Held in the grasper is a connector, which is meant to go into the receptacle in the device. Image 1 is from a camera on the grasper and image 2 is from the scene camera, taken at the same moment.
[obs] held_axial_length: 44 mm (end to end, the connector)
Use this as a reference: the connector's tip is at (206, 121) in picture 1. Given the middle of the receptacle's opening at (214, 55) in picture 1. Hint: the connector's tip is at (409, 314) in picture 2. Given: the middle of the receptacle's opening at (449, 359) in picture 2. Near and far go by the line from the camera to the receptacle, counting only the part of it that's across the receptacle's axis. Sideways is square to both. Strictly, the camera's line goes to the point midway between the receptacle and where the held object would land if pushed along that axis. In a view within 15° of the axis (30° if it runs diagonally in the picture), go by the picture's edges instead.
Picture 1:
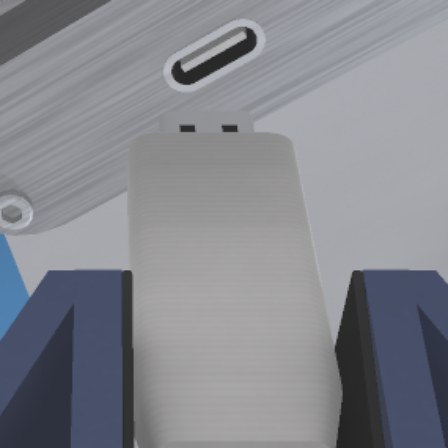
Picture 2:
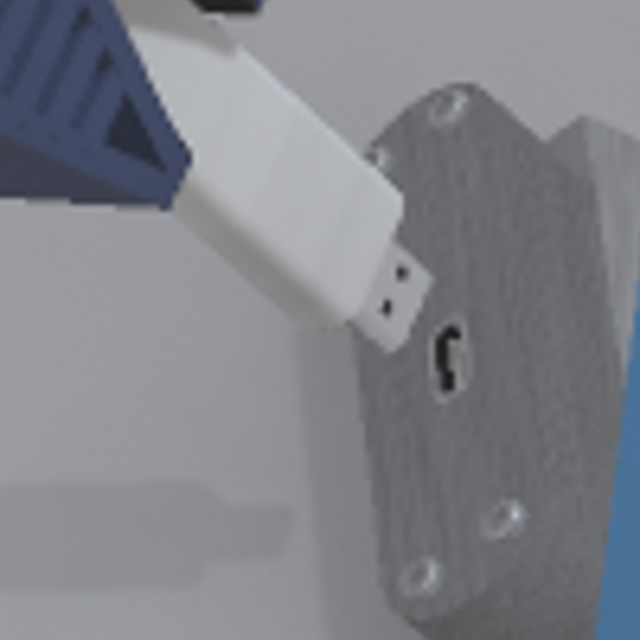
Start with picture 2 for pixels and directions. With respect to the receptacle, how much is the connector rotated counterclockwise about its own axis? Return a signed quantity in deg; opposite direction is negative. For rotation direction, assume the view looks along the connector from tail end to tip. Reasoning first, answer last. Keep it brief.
Across its tip, its midline runs from (392, 354) to (427, 275)
Matched to the receptacle, that would run from (413, 345) to (406, 284)
So it's rolled about 33° clockwise
=> -33

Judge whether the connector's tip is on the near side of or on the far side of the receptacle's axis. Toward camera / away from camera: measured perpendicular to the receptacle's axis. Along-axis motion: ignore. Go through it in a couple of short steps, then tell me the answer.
Picture 2: tip at (409, 314), receptacle at (449, 359)
Picture 1: tip at (206, 121), receptacle at (214, 55)
Let g be the gap along the axis, d the offset away from picture 2's camera, and s the offset downward in picture 2
s ≈ -0.7 mm
In picture 2 it looks 4.9 mm out along the axis: 0.86 g + 0.51 d = 4.9
In picture 1 it looks 5.6 mm out along the axis: 0.45 g - 0.68 d - 0.58 s = 5.6
Solving: g = 7.3 mm, d = -2.8 mm
=> near side

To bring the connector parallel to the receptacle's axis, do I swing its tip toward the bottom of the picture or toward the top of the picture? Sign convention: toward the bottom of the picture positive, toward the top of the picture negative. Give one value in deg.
-1

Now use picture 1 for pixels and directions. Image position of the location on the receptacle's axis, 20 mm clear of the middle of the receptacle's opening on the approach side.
(225, 169)

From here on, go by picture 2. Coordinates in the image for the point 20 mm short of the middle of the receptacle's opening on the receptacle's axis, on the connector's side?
(292, 224)

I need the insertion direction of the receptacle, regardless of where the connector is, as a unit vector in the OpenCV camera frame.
[0.67, 0.55, 0.51]

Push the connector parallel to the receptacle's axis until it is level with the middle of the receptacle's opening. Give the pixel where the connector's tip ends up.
(467, 364)

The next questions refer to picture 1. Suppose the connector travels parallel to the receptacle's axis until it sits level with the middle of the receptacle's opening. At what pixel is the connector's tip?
(202, 82)

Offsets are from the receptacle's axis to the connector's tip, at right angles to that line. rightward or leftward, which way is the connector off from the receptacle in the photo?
leftward

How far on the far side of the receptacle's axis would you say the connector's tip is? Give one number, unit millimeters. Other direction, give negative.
2.6
